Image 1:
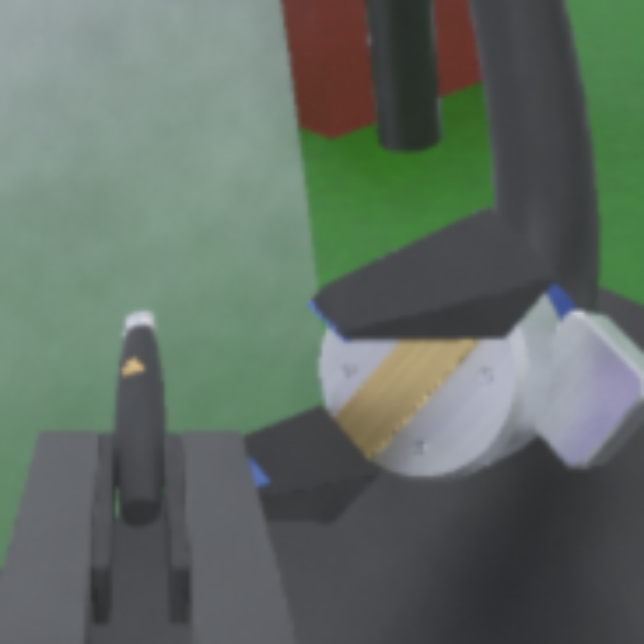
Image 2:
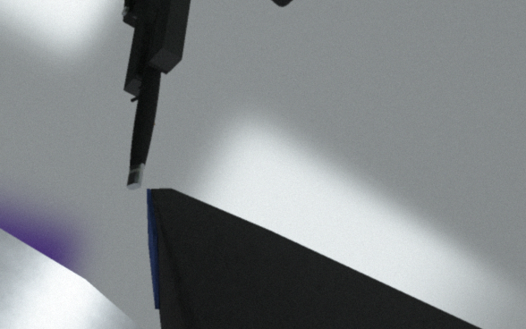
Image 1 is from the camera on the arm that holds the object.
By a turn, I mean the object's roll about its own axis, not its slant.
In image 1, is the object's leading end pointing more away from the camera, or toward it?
away
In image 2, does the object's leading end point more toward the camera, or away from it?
toward
